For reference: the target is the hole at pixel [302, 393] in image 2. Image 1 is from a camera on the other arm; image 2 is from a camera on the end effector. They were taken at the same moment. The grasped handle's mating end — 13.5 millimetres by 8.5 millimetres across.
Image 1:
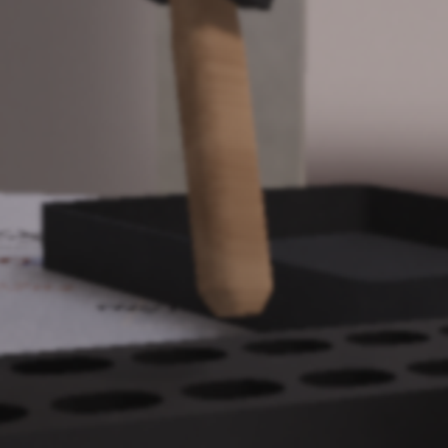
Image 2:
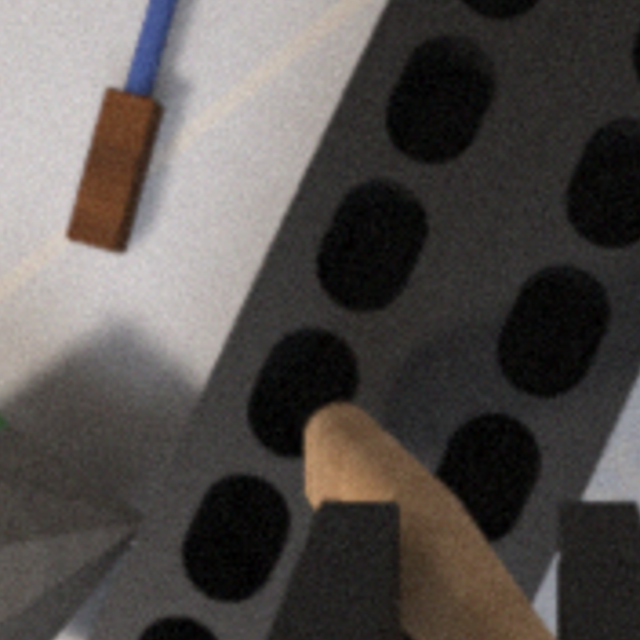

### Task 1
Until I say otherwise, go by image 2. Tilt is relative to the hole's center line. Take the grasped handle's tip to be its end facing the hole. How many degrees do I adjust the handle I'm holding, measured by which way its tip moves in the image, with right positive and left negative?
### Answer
16°
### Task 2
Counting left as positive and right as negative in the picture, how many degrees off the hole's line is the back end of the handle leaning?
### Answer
-16°
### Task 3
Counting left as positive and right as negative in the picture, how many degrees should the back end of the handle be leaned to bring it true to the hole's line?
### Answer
16°
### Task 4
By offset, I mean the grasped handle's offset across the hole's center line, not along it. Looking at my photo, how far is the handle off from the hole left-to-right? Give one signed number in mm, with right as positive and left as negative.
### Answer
+5.3 mm
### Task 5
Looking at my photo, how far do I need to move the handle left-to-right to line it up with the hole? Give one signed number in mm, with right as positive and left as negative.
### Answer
-5.3 mm
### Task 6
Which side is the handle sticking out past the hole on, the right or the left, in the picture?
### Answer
right
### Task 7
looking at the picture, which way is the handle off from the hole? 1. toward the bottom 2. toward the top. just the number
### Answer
1
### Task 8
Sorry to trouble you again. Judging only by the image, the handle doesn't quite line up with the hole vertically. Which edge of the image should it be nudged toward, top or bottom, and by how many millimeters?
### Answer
Top, 6.8 mm
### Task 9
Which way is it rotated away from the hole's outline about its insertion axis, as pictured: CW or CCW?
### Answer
CCW
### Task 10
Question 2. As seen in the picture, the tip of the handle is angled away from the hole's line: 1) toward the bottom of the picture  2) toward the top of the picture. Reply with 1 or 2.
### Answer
2
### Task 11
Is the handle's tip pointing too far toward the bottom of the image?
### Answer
No
